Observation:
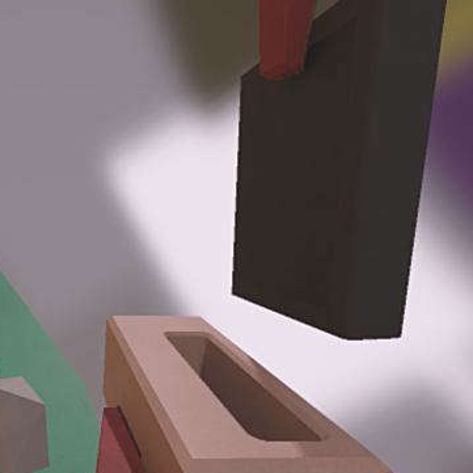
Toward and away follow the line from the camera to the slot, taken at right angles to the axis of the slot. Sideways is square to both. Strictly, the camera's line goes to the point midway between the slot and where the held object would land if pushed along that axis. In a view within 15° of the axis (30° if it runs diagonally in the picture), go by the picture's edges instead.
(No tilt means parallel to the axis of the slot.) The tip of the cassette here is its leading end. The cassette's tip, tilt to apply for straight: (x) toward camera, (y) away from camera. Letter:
y
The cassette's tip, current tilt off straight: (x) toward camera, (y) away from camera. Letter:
x
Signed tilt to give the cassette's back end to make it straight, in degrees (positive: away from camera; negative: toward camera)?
-2.2°
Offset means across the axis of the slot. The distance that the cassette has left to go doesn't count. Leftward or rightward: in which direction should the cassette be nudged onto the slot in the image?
Leftward
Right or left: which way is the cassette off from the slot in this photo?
It's off to the right.
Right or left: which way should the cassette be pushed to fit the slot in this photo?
It should be pushed to the left.
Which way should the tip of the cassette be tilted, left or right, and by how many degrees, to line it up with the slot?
Left, 5.0 degrees
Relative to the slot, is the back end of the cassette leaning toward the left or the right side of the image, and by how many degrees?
Toward the left side, 5.0 degrees
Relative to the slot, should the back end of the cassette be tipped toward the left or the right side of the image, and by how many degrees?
Toward the right side, 5.0 degrees
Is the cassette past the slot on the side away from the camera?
Yes
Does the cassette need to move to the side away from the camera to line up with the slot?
No
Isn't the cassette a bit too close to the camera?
No
